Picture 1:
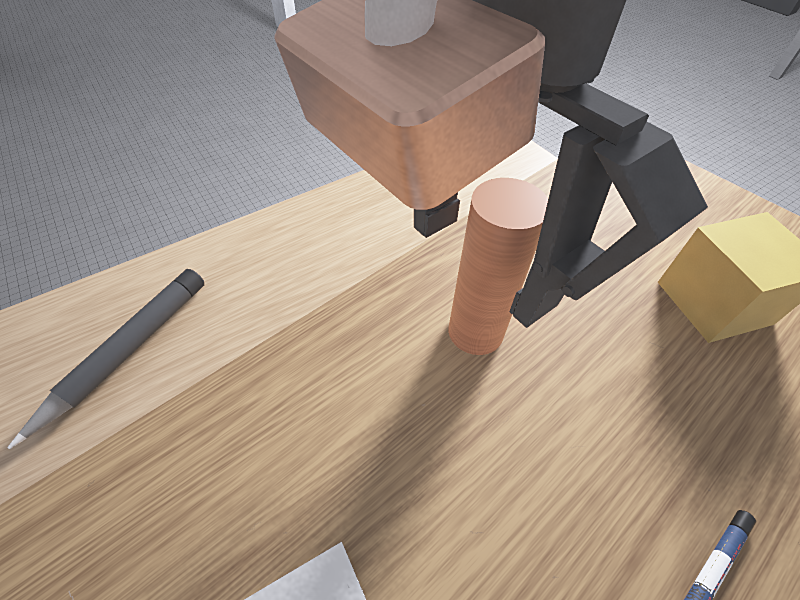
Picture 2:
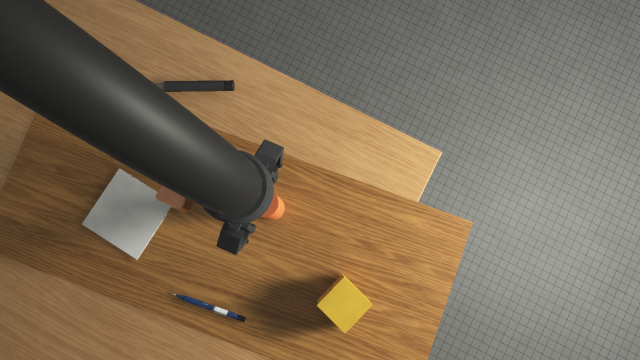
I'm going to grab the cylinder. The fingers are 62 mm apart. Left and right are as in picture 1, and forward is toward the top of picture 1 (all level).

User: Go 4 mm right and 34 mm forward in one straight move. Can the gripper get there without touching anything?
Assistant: No.
